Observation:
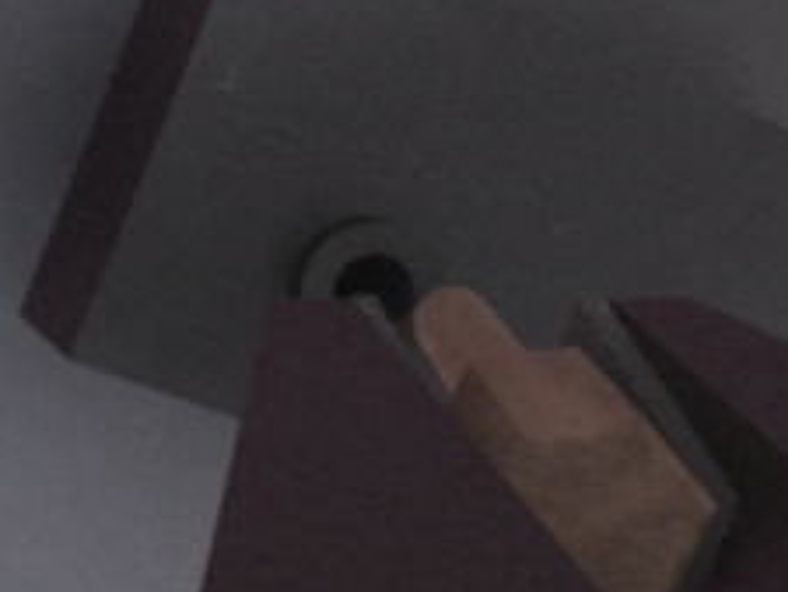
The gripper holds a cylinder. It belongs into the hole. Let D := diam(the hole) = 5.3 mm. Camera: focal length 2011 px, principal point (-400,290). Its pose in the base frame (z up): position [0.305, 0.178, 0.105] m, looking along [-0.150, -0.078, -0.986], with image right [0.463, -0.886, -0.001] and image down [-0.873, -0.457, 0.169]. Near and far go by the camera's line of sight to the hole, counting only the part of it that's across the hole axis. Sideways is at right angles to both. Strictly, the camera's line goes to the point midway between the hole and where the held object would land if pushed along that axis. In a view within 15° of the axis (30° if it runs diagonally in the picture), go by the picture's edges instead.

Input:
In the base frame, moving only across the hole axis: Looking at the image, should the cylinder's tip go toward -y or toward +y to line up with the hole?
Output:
+y
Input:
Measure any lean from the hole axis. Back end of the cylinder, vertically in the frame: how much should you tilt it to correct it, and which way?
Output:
7°, up
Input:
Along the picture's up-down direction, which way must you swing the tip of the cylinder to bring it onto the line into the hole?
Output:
Downward
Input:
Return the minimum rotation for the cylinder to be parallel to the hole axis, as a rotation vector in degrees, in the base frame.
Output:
[12, 8, 0]
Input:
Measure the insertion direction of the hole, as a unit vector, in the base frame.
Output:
[0.00, 0.00, -1.00]
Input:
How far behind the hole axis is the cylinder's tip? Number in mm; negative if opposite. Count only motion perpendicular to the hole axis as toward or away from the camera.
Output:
5
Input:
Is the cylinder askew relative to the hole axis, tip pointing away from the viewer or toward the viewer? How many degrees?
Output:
13° away
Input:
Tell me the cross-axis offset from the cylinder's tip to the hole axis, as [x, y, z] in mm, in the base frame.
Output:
[-0.7, 4.5, 0.0]
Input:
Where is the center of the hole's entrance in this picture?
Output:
(373,292)
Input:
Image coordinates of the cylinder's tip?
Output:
(451,321)
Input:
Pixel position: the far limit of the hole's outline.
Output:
(409,308)
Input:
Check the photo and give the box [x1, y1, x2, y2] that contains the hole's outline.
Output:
[332, 252, 413, 332]
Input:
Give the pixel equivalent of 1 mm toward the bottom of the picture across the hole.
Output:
15.6
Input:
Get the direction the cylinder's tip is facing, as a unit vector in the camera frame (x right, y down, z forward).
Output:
[0.26, -0.19, 0.95]
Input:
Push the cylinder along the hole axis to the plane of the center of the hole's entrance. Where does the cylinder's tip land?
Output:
(438,315)
